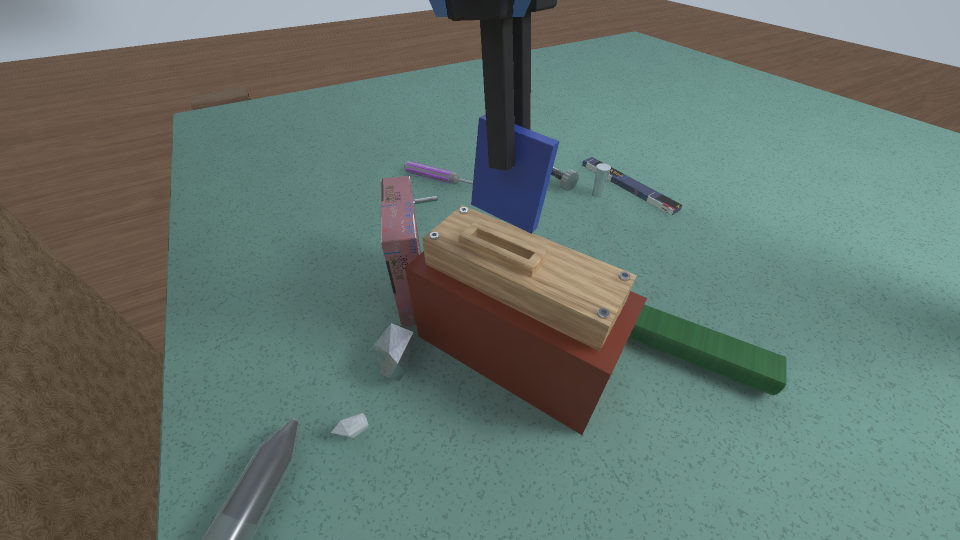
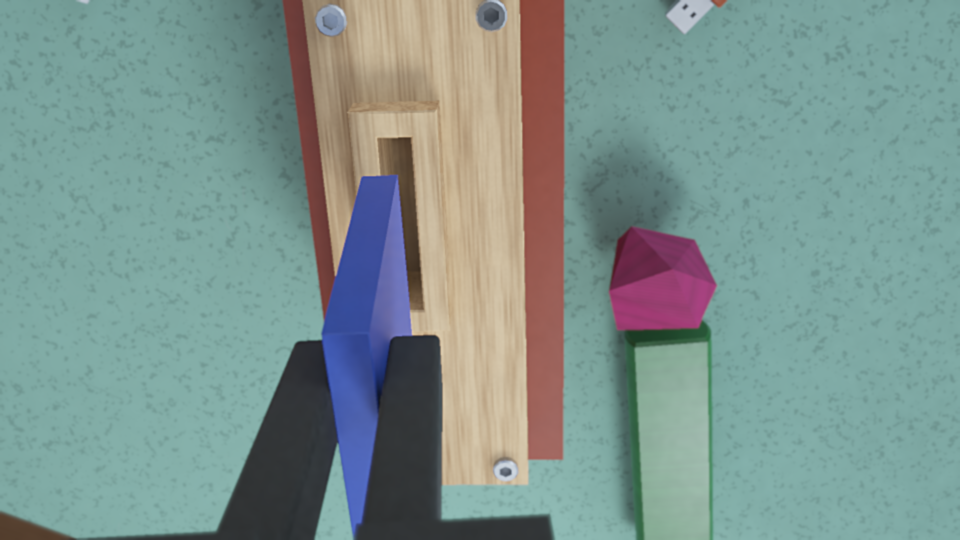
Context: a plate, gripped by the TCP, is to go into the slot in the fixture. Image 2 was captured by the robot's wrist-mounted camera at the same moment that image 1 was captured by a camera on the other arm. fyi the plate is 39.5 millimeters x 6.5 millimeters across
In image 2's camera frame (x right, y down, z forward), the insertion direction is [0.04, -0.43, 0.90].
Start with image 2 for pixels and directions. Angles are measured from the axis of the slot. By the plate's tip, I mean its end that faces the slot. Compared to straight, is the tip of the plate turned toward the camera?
Yes
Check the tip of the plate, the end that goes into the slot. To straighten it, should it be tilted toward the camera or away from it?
Away from it
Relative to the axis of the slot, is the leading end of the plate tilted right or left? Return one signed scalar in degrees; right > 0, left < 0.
-4
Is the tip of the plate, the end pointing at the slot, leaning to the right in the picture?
No
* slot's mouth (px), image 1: (501, 242)
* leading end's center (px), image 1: (503, 216)
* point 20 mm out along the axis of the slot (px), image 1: (503, 215)
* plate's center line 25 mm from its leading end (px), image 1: (510, 177)
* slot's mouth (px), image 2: (401, 228)
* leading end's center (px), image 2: (389, 268)
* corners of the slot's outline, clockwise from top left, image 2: (376, 138), (411, 137), (423, 310), (392, 311)
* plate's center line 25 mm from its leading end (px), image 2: (377, 342)
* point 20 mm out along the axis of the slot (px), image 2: (388, 269)
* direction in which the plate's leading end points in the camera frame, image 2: [0.00, -0.51, 0.86]
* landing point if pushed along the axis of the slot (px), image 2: (401, 228)
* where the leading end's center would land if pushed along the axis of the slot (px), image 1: (502, 242)
